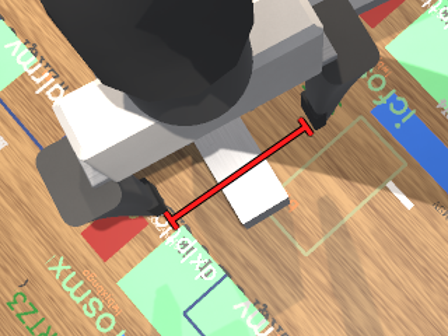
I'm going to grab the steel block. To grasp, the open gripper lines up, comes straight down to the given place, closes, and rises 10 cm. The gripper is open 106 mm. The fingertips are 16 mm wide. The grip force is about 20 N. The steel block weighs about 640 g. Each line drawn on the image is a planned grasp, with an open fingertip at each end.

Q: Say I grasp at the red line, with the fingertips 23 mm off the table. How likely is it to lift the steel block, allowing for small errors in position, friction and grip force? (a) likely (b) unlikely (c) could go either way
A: a
